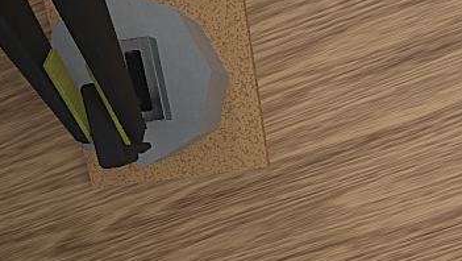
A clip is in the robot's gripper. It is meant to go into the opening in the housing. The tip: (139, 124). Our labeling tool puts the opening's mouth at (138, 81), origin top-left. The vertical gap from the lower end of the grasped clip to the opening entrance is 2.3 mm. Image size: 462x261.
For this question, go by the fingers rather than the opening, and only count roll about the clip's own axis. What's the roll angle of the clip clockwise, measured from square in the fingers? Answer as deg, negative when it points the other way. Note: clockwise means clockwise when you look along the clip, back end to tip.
-8
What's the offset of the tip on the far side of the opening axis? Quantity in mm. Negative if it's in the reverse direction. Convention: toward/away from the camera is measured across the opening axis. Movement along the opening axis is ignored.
0.7
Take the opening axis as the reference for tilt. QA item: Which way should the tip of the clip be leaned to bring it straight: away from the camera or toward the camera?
The tip should be leaned 5° toward the camera.
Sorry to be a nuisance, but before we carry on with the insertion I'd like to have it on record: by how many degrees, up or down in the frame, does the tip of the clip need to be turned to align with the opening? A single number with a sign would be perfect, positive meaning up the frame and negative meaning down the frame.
+2°
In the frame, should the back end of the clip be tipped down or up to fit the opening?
down
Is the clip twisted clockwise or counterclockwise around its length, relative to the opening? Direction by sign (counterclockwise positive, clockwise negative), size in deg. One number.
0
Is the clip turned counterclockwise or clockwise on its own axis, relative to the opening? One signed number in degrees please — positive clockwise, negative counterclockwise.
0
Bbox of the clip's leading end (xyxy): [127, 97, 151, 149]
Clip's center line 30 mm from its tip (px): (112, 125)
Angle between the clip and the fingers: 45°
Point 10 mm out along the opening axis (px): (128, 80)
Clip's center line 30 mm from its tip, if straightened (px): (104, 129)
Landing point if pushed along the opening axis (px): (141, 123)
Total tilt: 5°
